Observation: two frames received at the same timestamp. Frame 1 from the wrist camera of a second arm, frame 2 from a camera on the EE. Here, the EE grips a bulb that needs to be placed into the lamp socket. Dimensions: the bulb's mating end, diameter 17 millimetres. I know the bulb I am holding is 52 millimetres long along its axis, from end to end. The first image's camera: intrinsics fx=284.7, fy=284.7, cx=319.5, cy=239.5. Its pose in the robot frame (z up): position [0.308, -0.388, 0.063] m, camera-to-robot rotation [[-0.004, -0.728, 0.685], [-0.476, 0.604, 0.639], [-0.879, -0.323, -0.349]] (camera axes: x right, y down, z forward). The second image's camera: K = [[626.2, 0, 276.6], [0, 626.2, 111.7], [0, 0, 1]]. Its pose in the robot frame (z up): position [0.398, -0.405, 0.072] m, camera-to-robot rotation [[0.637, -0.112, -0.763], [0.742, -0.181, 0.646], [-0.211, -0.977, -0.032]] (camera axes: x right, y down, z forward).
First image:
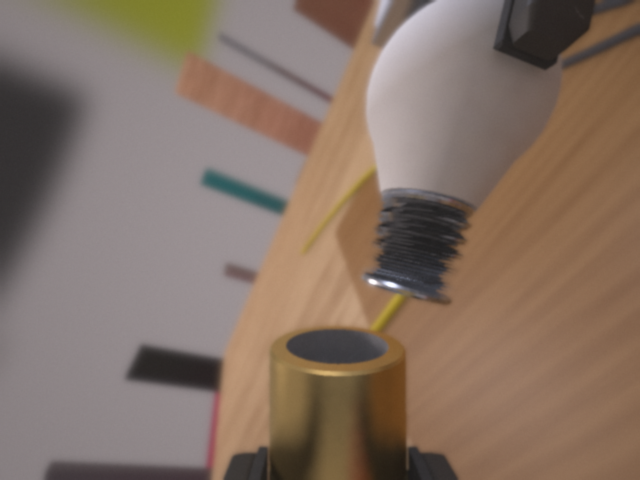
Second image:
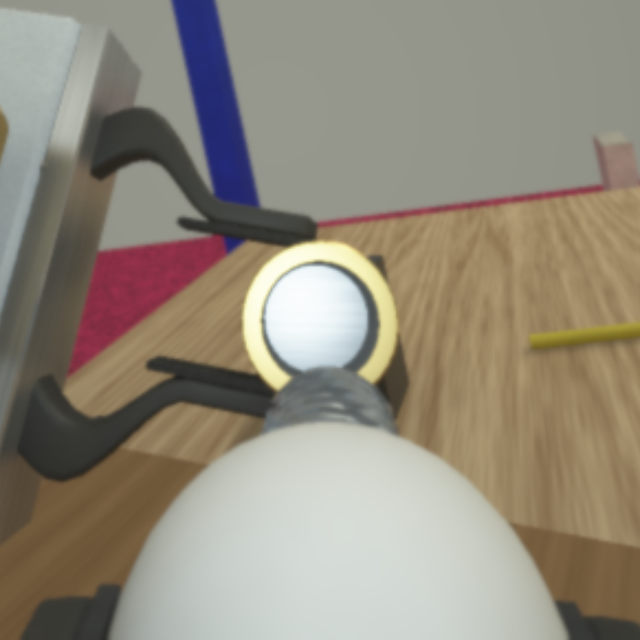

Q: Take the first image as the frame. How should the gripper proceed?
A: Swing the bulb's back end 14° to the left and 3° toward the viewer, pivoting on its leading end. Shift the bulb 12 mm to the left and 5 mm toward the viewer. Then push it straight in.
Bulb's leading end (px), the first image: (403, 291)
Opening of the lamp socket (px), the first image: (336, 343)
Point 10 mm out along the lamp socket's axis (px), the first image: (336, 285)
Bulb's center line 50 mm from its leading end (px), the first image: (468, 32)
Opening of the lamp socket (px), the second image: (319, 321)
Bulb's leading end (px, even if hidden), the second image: (329, 429)
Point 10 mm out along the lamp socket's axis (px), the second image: (322, 323)
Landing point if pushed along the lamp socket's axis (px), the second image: (326, 417)
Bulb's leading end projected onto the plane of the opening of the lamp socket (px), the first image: (404, 337)
